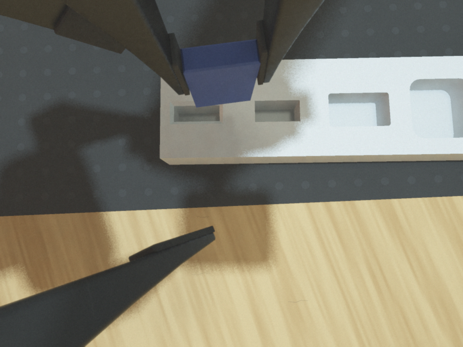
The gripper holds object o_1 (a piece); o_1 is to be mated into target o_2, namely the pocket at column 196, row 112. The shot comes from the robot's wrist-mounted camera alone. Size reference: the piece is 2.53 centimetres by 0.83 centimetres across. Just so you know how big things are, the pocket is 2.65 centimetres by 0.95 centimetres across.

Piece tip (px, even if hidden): (222, 95)
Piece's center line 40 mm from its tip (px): (220, 60)
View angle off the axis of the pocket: 19°
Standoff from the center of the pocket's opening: 0.0326 m
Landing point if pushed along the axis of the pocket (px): (224, 116)
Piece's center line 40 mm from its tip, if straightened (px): (216, 52)
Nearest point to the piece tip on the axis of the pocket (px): (187, 90)
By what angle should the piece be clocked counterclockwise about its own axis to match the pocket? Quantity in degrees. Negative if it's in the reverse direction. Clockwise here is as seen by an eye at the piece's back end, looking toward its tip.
-7
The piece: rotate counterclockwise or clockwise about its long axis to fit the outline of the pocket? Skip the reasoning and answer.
Clockwise
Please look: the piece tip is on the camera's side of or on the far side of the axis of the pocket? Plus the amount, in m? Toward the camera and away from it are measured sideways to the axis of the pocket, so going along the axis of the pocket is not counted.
Camera's side, 0.0067 m
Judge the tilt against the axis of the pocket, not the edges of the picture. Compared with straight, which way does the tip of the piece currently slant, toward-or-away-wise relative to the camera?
Away from the camera
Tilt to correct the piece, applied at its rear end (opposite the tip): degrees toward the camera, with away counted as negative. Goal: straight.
-4°
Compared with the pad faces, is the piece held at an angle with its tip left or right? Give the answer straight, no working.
Left
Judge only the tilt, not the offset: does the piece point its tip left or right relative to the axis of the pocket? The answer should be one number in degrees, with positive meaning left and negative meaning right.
1
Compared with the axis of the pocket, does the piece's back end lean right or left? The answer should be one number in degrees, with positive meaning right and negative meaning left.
1
